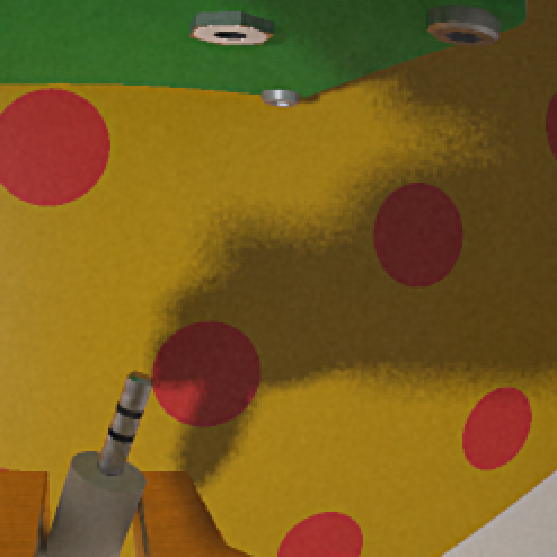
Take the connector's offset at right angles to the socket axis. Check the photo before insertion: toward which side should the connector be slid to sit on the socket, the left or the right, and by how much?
The right, 8.4 mm
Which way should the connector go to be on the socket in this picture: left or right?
right
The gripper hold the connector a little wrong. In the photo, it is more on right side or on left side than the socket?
Left side
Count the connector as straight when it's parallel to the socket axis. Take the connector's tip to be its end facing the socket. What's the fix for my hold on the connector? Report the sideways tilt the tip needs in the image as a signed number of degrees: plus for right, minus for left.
-16°
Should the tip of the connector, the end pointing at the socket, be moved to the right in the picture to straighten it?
No
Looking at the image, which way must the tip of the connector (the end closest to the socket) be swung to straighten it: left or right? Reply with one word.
left
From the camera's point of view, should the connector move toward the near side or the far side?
Toward the near side.
